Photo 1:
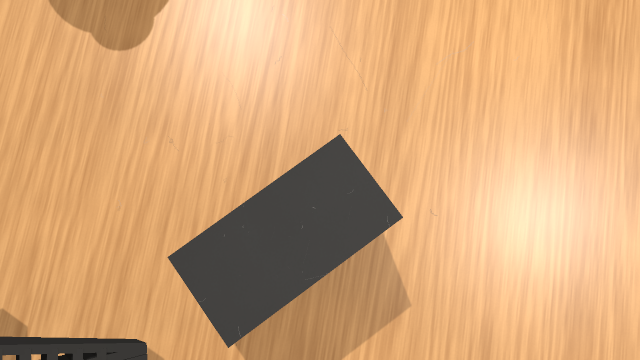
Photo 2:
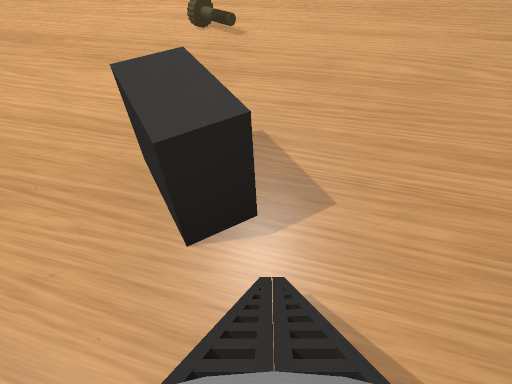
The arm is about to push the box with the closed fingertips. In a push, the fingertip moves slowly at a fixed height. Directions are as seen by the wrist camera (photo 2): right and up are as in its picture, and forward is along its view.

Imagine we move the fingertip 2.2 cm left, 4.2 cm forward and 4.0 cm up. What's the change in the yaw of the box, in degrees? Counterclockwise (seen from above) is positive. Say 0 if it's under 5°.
8
